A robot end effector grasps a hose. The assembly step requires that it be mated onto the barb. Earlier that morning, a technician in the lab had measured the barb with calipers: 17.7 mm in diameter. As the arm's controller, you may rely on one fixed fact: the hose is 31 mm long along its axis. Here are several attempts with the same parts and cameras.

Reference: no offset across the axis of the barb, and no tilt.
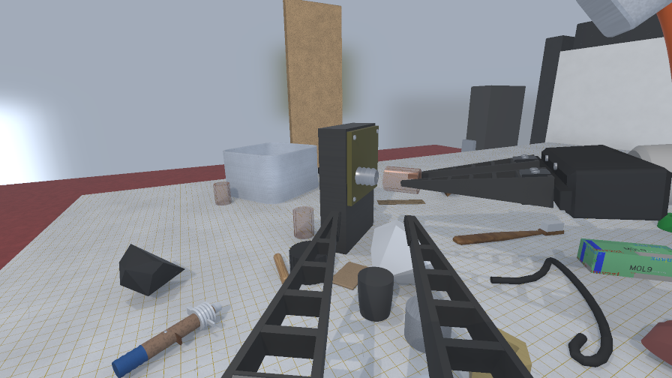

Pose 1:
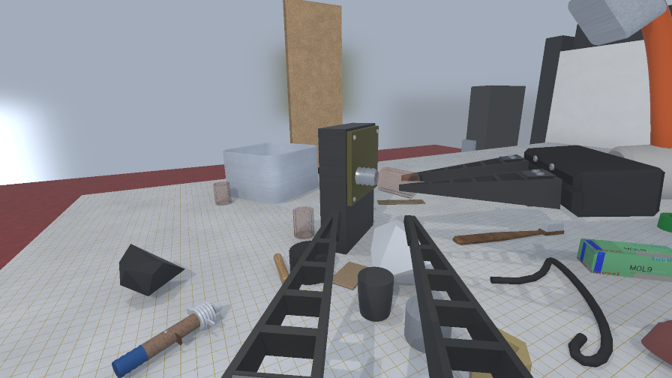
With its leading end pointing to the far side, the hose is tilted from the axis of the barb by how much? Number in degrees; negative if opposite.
+18
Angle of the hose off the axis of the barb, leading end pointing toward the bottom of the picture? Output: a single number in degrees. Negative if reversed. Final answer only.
-6
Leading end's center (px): [383, 178]
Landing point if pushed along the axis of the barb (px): [375, 178]
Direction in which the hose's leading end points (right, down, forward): [-0.72, -0.20, 0.66]
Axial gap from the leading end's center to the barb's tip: 8.2 mm

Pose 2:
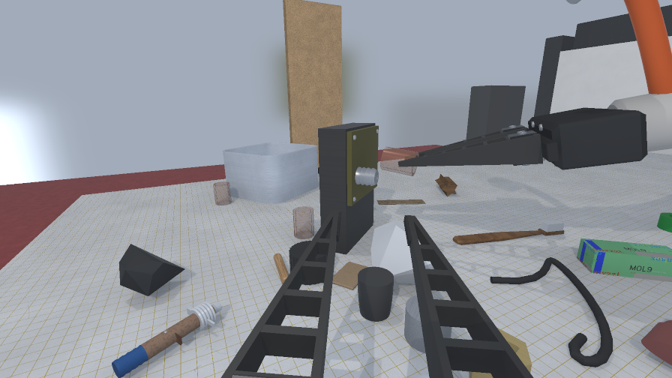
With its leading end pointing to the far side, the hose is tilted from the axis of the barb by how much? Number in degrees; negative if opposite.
0
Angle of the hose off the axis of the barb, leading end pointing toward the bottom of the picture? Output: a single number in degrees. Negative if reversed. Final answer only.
-7
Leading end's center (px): [384, 158]
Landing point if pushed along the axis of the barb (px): [382, 158]
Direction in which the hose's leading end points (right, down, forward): [-0.89, -0.22, 0.41]
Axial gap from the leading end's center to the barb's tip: 2.5 mm
